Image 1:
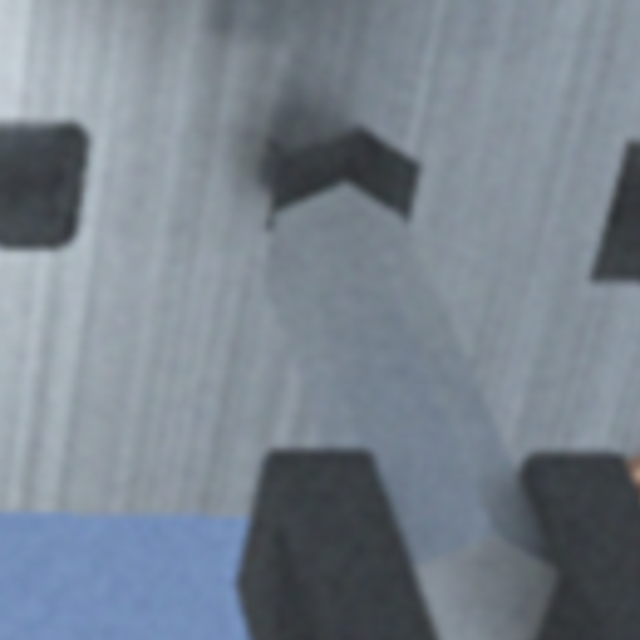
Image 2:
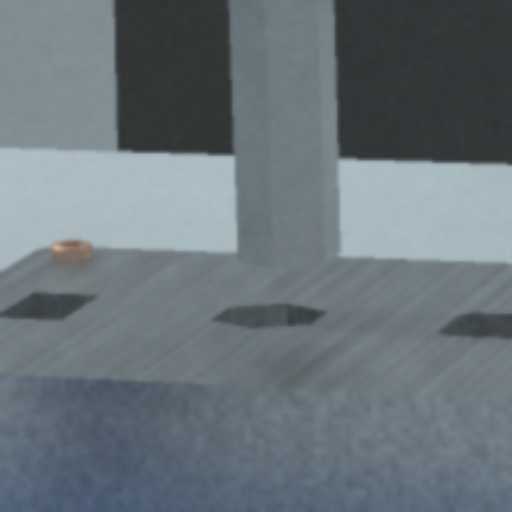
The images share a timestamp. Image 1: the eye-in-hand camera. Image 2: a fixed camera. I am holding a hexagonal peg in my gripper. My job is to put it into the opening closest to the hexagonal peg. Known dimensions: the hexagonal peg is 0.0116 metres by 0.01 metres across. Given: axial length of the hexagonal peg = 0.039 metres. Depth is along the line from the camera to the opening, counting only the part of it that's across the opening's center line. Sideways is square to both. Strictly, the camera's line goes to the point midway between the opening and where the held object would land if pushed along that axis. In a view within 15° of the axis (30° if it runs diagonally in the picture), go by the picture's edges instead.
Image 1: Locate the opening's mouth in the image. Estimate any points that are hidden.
(343, 197)

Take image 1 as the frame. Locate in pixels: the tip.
(332, 248)

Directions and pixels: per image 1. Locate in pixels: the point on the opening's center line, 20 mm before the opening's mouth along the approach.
(404, 353)

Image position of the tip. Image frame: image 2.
(289, 257)

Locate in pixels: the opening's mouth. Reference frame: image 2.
(269, 315)

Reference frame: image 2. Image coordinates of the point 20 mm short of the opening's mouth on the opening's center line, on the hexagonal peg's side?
(267, 136)

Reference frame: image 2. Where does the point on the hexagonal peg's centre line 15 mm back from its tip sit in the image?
(285, 121)

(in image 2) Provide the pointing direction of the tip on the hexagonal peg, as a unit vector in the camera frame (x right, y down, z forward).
[0.07, 0.96, 0.28]

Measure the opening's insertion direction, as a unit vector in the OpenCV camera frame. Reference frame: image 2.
[0.05, 0.96, 0.29]

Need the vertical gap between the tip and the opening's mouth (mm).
6.6 mm

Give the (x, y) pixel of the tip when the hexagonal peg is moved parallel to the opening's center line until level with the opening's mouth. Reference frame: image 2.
(290, 316)

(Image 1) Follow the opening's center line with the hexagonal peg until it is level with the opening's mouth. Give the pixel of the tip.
(314, 200)

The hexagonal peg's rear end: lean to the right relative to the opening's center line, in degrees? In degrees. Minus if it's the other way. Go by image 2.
-1

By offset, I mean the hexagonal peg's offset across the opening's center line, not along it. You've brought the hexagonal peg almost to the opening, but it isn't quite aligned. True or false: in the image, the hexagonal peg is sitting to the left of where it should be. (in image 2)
False

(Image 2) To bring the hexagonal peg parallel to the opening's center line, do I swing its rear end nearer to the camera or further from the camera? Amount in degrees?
0°
